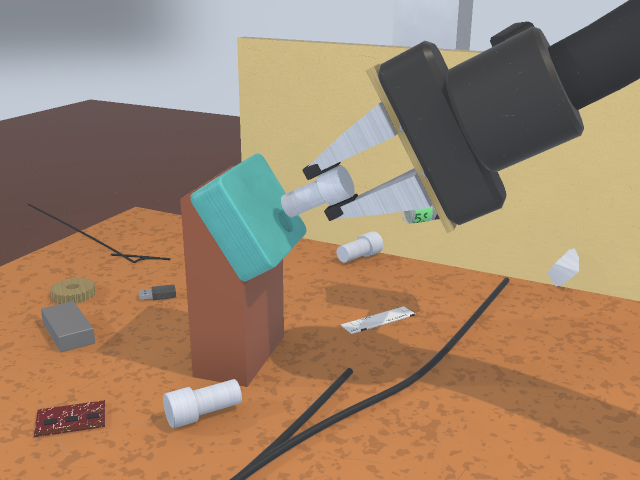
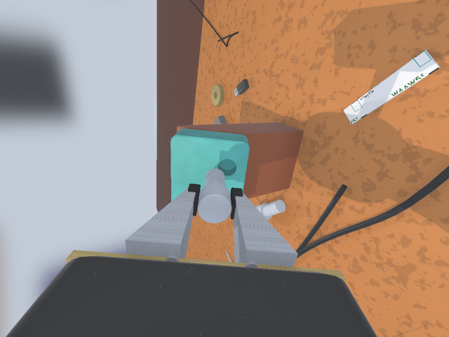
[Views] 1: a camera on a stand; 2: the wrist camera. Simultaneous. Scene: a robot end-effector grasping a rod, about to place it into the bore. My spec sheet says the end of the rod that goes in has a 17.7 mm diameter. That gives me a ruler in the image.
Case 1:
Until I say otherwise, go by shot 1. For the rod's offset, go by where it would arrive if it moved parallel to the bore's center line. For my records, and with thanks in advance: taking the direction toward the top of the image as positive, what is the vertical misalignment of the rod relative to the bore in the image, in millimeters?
+9.6 mm
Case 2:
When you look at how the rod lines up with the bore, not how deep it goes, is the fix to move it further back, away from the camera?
Yes
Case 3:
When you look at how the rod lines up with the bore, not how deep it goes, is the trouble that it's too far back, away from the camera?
No
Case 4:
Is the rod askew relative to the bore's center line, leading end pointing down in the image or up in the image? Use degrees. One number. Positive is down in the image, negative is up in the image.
-4
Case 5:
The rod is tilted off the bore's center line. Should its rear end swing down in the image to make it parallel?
no
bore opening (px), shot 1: (285,221)
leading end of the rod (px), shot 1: (287,206)
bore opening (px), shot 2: (227,167)
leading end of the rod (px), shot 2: (215,177)
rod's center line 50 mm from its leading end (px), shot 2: (214,209)
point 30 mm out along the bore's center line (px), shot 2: (226,182)
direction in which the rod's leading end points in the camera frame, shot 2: [-0.04, -0.42, 0.91]
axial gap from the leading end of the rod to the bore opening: 11.2 mm
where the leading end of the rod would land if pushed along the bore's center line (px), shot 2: (216,172)
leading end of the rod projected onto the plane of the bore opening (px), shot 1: (275,212)
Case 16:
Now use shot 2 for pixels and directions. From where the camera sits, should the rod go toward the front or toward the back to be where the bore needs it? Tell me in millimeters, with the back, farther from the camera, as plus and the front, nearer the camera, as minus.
-6.2 mm
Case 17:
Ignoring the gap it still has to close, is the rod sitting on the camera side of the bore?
No
